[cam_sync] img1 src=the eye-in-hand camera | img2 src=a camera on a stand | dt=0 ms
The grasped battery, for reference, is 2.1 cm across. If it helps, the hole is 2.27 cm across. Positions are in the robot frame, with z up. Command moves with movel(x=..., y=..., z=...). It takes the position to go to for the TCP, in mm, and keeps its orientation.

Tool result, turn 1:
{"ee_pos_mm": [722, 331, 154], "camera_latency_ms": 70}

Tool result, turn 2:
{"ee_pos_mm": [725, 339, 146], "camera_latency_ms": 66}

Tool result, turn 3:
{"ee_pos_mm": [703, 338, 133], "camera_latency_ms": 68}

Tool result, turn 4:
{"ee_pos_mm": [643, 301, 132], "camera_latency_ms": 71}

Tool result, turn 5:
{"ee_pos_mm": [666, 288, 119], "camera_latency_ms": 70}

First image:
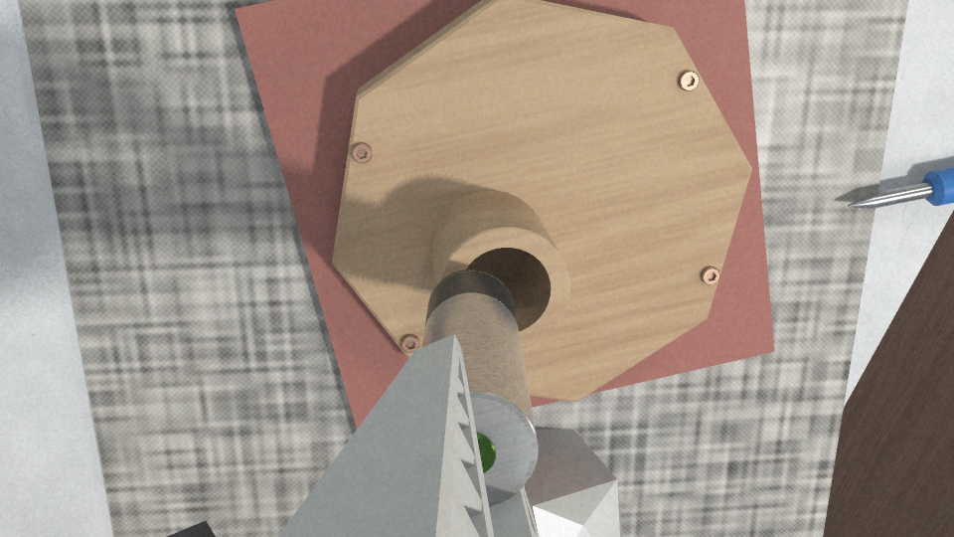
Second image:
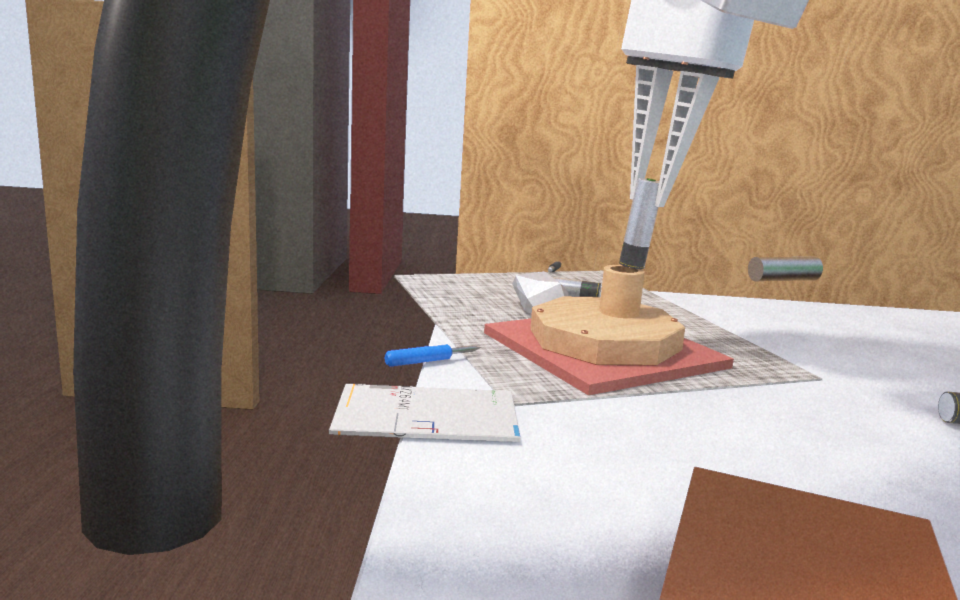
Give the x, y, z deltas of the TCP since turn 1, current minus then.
[-56, -43, -35]
